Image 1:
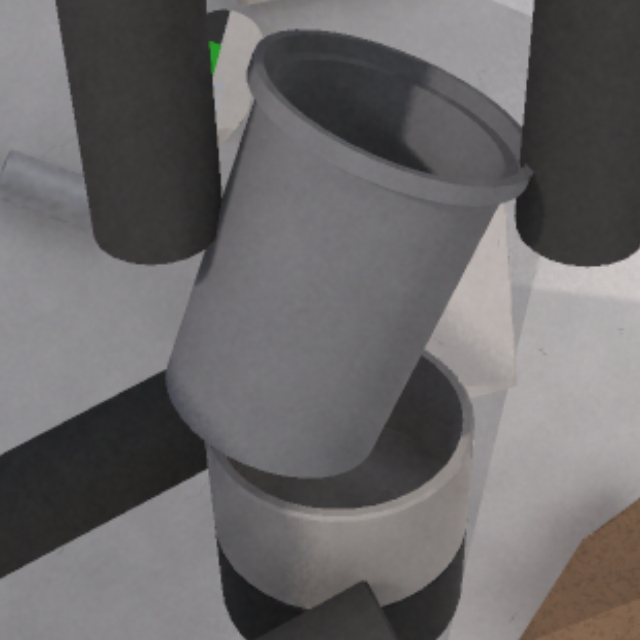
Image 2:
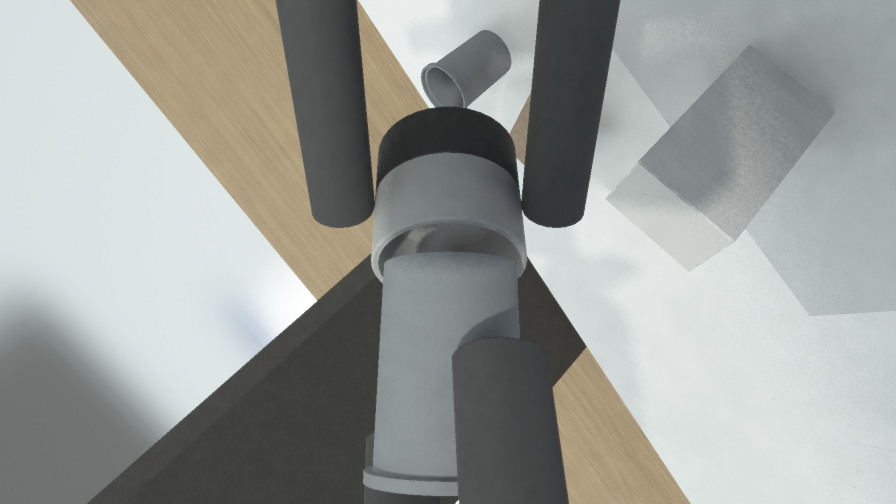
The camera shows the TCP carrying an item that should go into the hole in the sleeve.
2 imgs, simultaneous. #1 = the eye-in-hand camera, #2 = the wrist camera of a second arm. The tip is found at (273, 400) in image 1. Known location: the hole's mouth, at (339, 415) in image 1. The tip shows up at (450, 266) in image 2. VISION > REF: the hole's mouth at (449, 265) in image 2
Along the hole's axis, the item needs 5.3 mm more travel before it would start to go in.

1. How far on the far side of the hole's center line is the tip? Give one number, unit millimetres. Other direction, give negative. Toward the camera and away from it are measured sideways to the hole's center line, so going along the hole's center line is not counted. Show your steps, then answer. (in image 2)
Image 2: tip at (450, 266), hole at (449, 265)
Image 1: tip at (273, 400), hole at (339, 415)
Let g be the gap along the axis, d the offset away from image 2's camera, and s the offset to the right in image 2
s ≈ 0.2 mm
In image 2 it looks 0.1 mm out along the axis: 0.84 g + 0.55 d = 0.1
In image 1 it looks -7.3 mm across the axis (right is positive): 0.92 d - 0.39 s = -7.3
Solving: g = 5.3 mm, d = -7.8 mm
Answer: -7.8

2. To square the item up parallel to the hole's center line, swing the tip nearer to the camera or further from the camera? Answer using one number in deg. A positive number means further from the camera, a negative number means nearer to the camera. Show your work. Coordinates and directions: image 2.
If it were straight, the item would be seen about 57° from end-on
It's seen about 79° from end-on
Its back end leans 79 - 57 = 22° further from the camera, so its tip points nearer to the camera
Answer: 22

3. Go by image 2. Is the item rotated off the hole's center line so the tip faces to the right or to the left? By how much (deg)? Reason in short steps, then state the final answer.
Tip at (450, 266)
30 mm back along its center line: (449, 435)
If it were straight, that would be at (454, 426)
The difference has a component of 5.7 px to the left
At about 6.06 px/mm, that's 5.7 / 6.06 = 0.9 mm
Its back end leans asin(0.9 / 30) = 2° that way, so its tip points to the right
Answer: 2 deg right
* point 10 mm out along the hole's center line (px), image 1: (338, 350)
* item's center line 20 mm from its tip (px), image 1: (335, 253)
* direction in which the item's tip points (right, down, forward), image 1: [-0.35, 0.79, 0.50]
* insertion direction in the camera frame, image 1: [0.00, 0.76, 0.65]
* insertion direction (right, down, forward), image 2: [-0.02, -0.82, 0.57]
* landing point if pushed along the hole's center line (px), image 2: (450, 243)
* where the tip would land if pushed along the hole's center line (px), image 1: (275, 434)

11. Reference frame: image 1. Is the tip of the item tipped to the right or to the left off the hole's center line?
left

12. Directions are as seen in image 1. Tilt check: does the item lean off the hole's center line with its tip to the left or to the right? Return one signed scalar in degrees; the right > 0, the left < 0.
-21
